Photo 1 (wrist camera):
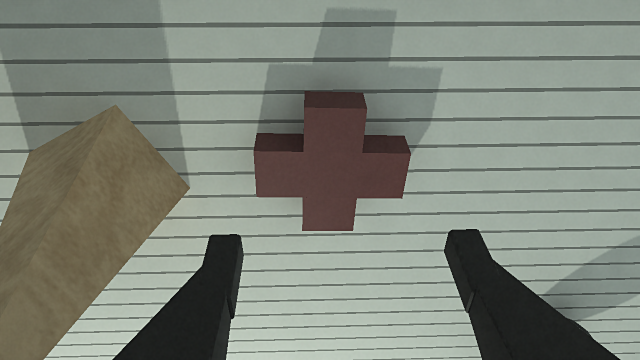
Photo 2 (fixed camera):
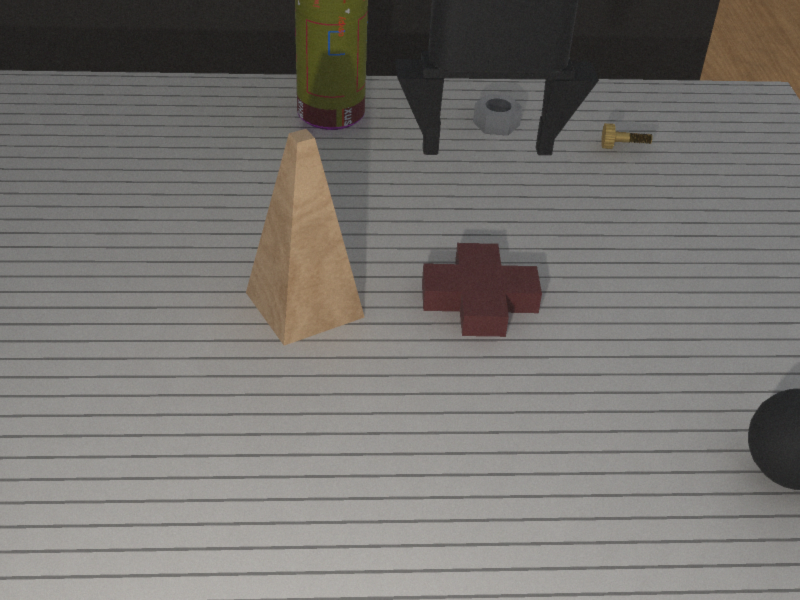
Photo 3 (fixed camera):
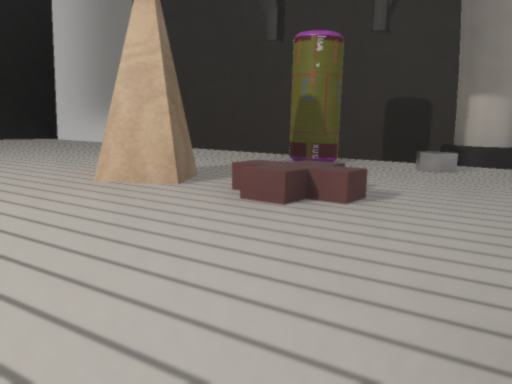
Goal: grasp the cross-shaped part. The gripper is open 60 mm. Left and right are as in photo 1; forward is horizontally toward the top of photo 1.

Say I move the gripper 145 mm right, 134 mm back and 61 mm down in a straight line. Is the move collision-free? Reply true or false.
true
